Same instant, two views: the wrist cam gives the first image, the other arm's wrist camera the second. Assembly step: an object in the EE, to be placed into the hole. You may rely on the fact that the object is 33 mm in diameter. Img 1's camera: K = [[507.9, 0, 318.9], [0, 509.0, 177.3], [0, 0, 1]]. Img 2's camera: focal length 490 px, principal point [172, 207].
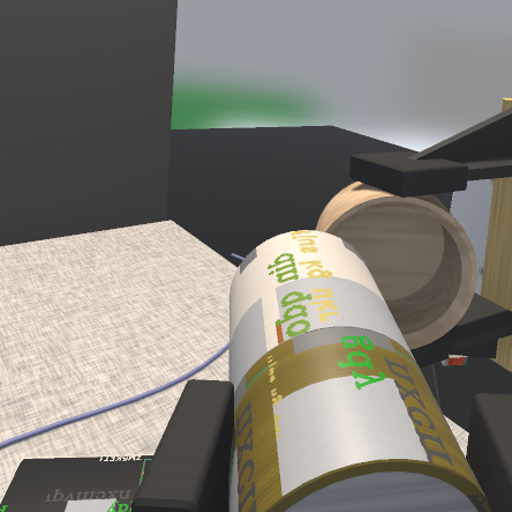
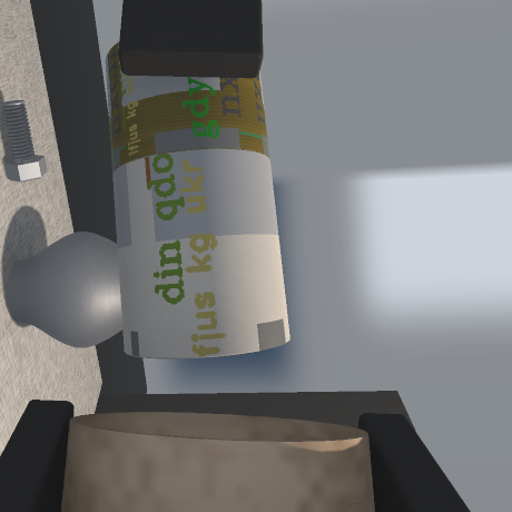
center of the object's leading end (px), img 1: [301, 294]
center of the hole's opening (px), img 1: [394, 276]
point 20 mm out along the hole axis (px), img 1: [405, 313]
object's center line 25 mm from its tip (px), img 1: [319, 366]
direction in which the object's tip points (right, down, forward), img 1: [-0.16, -0.32, 0.93]
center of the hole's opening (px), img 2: [215, 423]
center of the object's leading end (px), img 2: [206, 345]
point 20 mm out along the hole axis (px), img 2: [216, 288]
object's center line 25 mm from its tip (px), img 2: [195, 221]
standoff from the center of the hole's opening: 1.3 cm
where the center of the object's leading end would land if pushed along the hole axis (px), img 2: [205, 412]
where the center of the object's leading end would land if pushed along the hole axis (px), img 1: [304, 273]
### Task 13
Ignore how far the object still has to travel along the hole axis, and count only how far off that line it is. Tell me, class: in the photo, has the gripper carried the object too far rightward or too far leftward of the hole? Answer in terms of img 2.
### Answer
It has carried it too far leftward.
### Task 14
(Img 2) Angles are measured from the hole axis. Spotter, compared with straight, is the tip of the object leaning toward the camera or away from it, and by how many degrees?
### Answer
Away from the camera, 11.3°
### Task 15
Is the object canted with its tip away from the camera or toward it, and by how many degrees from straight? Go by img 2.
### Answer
Tip away from the camera, 11.3°
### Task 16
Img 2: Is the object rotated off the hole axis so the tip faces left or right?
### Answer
right
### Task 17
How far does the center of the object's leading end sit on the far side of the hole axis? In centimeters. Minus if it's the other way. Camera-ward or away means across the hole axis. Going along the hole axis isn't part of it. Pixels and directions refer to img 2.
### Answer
2.3
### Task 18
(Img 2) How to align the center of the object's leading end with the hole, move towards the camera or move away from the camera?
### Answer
towards
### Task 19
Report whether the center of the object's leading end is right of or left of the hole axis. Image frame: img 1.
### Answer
left
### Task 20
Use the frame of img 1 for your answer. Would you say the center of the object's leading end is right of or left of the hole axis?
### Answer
left
